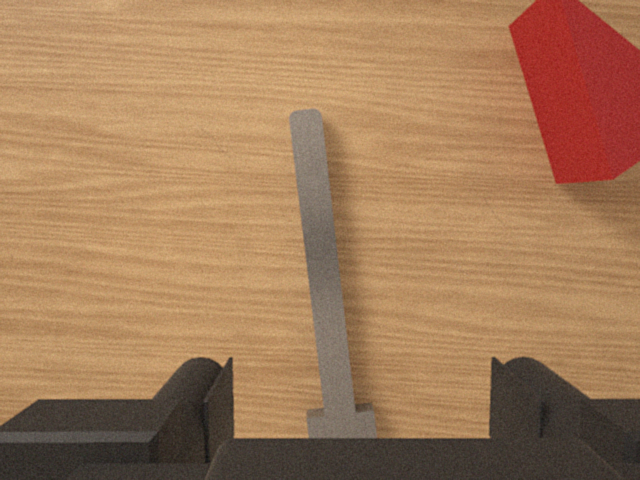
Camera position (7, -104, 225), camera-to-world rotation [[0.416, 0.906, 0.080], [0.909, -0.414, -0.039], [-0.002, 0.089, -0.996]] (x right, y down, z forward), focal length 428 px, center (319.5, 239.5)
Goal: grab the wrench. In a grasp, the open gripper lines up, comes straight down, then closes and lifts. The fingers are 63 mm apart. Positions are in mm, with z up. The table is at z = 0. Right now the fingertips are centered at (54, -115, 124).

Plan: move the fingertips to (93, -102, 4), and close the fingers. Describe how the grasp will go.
A finger hits the wrench on the way in.
